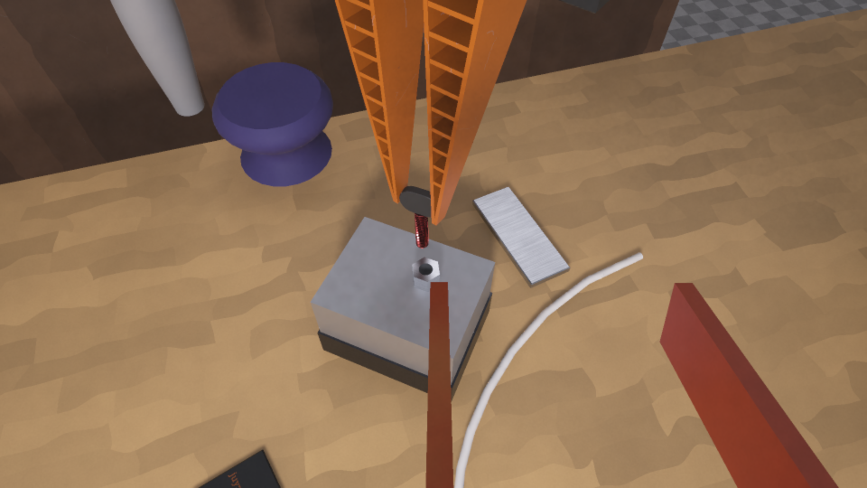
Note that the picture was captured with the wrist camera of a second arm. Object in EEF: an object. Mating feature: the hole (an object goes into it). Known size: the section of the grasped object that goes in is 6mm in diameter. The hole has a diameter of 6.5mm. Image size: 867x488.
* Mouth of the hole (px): [425, 269]
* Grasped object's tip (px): [422, 243]
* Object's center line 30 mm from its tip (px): [420, 200]
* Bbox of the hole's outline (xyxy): [418, 263, 432, 275]
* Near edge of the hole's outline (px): [425, 275]
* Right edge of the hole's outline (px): [432, 269]
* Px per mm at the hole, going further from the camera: 1.8
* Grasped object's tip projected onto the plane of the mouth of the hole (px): [422, 248]
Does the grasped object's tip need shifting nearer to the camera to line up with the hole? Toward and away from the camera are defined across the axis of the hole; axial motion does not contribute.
Yes
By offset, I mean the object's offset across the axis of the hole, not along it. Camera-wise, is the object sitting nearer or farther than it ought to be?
farther
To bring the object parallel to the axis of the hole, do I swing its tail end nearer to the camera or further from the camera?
Nearer
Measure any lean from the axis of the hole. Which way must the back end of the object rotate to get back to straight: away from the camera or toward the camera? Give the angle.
Toward the camera, 1.8°
